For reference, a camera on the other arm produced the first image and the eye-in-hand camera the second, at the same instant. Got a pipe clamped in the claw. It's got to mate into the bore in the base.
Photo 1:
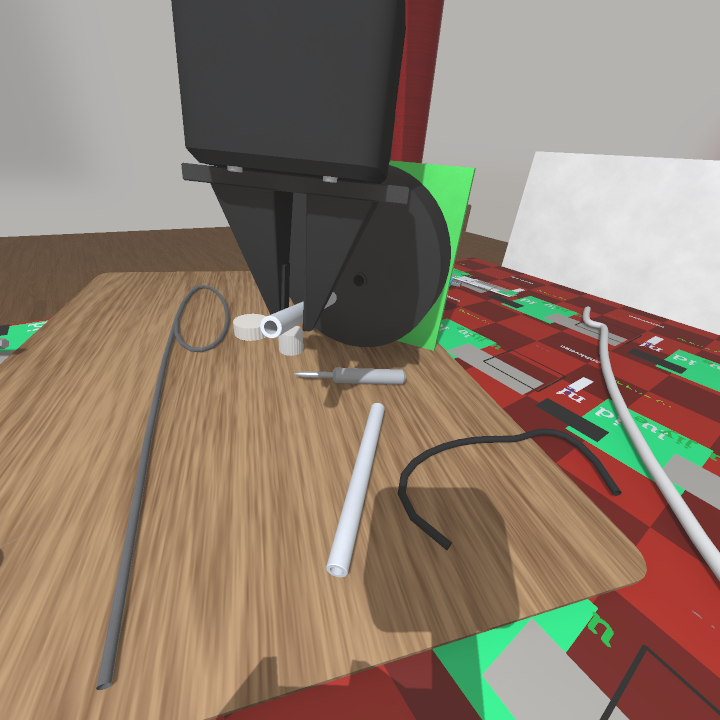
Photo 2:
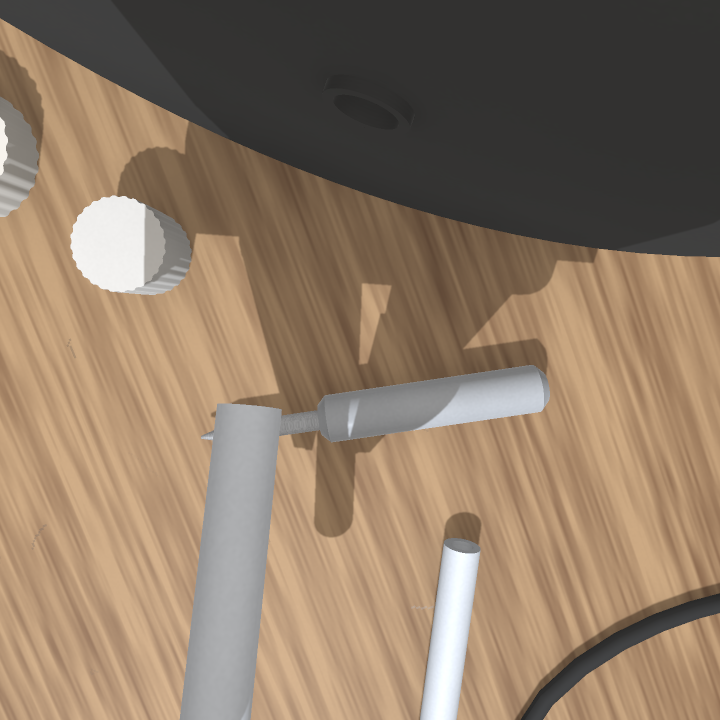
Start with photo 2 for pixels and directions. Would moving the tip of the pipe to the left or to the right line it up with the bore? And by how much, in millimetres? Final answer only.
right, 2 mm
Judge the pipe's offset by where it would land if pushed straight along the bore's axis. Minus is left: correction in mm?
2 mm
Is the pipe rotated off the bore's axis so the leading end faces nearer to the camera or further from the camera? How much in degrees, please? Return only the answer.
further, 15.8°
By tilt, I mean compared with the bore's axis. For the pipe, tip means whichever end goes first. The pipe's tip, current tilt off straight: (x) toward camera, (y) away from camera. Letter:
y
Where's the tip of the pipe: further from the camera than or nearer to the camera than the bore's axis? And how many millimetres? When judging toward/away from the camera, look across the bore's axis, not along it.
further, 1 mm
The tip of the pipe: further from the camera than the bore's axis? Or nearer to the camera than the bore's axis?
further
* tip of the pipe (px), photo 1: [330, 297]
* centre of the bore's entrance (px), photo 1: [358, 280]
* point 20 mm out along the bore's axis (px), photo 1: [347, 287]
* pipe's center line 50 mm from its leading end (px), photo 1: [310, 307]
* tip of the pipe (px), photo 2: [249, 407]
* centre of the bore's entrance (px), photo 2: [366, 112]
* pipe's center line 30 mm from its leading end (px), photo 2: [224, 635]
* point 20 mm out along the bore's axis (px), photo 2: [315, 257]
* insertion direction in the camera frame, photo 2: [0.34, -0.94, -0.08]
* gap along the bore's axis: 42 mm
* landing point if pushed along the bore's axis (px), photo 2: [352, 110]
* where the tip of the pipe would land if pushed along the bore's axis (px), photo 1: [356, 281]
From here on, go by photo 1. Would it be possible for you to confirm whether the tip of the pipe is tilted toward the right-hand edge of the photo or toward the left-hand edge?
It is tilted toward the left-hand edge.
